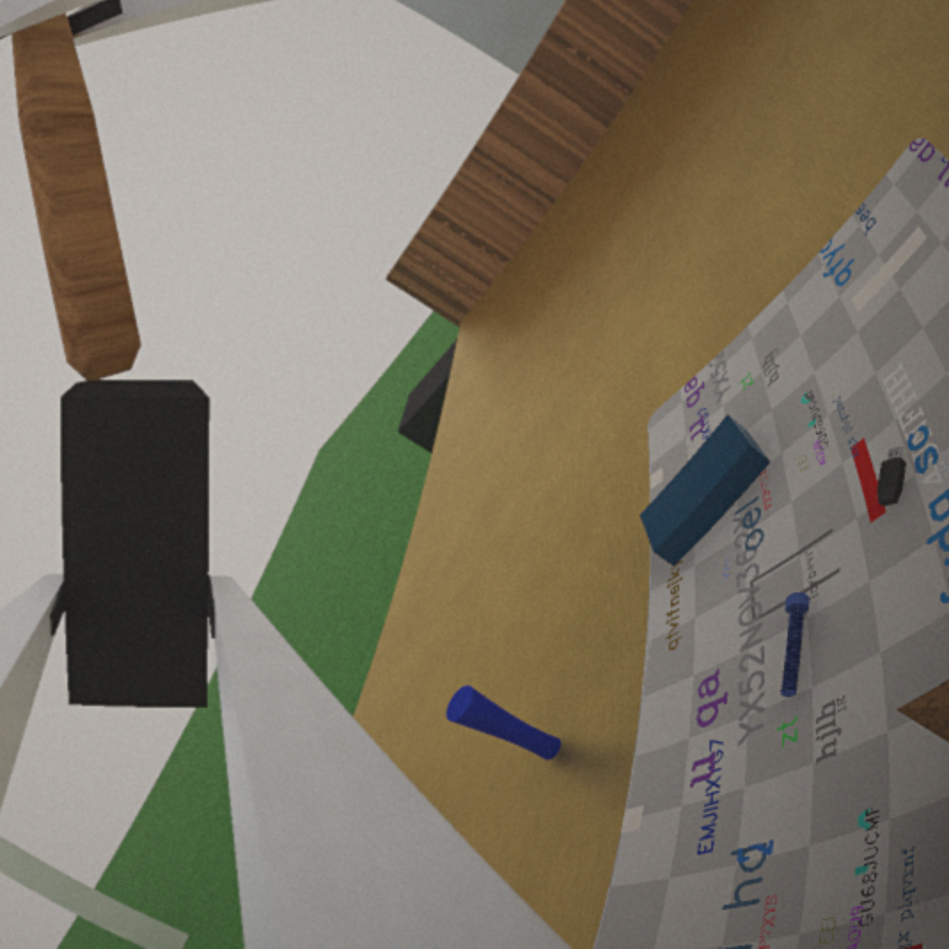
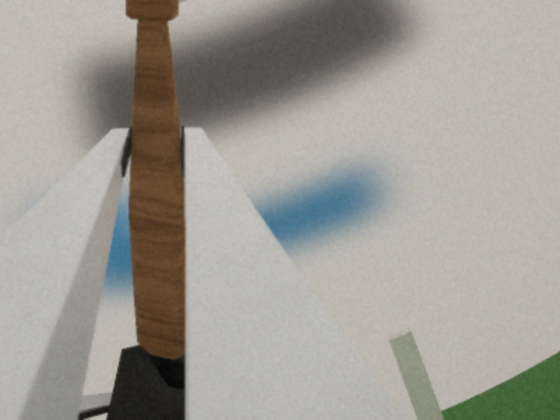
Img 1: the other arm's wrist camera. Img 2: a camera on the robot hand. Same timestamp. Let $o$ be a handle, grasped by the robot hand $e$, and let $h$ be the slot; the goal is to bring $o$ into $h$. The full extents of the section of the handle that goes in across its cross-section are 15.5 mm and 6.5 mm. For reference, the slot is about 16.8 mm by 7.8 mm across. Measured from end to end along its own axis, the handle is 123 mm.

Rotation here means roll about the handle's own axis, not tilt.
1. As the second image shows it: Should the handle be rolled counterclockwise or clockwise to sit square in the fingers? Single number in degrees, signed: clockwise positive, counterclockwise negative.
-20

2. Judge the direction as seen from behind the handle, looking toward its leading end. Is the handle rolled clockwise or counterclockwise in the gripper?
clockwise
